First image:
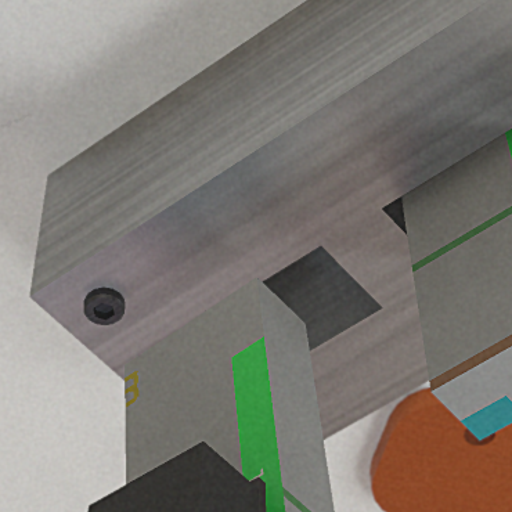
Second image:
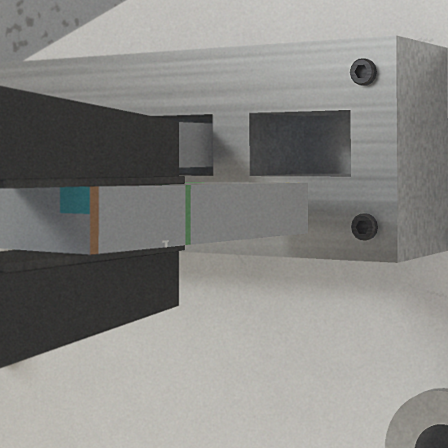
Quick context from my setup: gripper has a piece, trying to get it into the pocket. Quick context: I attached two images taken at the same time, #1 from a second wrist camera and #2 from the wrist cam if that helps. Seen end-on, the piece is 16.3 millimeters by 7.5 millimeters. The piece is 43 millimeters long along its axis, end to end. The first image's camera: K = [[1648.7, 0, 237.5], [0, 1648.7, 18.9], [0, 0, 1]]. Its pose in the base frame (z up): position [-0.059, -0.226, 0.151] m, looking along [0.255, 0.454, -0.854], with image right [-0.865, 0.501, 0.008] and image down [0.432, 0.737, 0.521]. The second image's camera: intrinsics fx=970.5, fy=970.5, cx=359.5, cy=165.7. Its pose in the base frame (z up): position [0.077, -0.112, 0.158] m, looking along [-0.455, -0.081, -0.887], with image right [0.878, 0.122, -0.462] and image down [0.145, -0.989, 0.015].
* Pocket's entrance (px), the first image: [277, 322]
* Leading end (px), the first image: [214, 344]
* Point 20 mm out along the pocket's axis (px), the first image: [283, 466]
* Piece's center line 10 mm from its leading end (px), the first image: [220, 418]
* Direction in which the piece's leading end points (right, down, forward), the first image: [-0.07, -0.50, 0.86]
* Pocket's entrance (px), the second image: [298, 143]
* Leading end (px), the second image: [264, 206]
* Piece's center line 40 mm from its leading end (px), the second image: [61, 217]
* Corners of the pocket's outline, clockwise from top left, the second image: [249, 112], [350, 109], [351, 176], [249, 176]
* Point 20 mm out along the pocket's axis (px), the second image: [227, 143]
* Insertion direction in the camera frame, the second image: [0.46, -0.02, 0.89]
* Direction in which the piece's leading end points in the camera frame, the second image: [0.51, 0.00, 0.86]
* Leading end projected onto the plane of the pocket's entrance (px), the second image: [301, 203]
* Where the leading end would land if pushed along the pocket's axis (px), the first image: [215, 268]
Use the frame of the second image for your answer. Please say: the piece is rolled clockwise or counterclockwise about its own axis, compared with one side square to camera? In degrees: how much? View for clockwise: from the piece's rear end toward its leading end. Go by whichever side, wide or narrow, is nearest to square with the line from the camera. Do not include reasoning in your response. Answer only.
Clockwise, 4 degrees
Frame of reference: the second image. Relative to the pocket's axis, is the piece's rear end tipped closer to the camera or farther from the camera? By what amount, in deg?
Farther, 3 degrees
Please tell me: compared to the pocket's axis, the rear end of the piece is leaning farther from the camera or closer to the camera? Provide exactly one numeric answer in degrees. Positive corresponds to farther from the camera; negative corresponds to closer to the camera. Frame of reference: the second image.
3
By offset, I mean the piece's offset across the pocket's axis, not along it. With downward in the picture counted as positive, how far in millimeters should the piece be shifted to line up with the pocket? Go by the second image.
-10 mm
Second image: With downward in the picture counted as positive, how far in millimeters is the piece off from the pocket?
+10 mm
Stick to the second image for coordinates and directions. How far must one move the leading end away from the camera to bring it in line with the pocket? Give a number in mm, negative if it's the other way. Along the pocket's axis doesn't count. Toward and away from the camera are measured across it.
0
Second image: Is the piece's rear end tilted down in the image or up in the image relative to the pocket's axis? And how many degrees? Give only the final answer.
Up, 1 degree
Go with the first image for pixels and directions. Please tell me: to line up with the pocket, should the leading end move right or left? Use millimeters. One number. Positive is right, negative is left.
6
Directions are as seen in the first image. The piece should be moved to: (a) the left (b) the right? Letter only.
b
